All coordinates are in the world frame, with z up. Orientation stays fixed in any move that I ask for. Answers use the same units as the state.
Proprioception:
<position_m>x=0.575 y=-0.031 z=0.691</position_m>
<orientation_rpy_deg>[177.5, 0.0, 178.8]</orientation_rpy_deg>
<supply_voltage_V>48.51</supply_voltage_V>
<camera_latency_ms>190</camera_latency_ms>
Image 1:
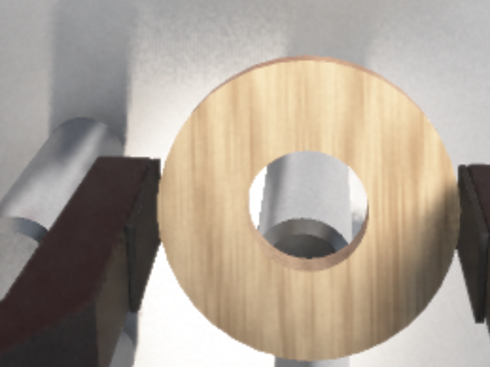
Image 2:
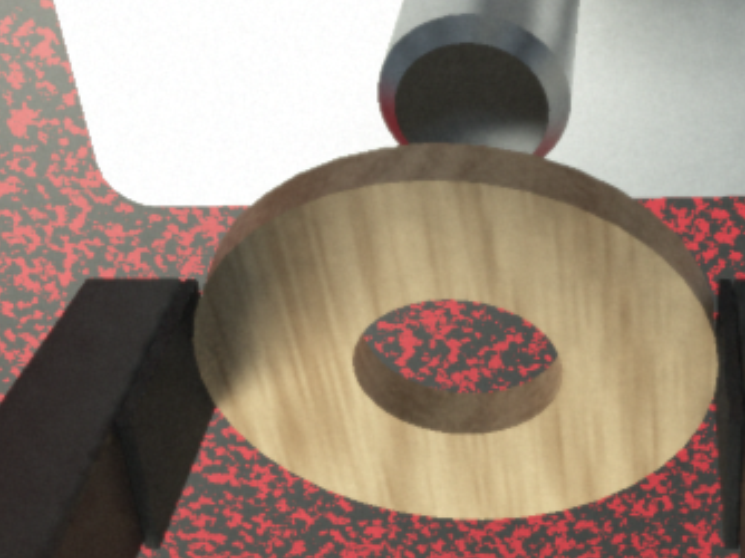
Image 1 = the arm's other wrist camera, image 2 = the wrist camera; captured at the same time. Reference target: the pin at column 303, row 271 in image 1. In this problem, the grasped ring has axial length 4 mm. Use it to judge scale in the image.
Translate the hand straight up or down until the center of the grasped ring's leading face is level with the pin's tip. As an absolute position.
x=0.575 y=-0.031 z=0.683
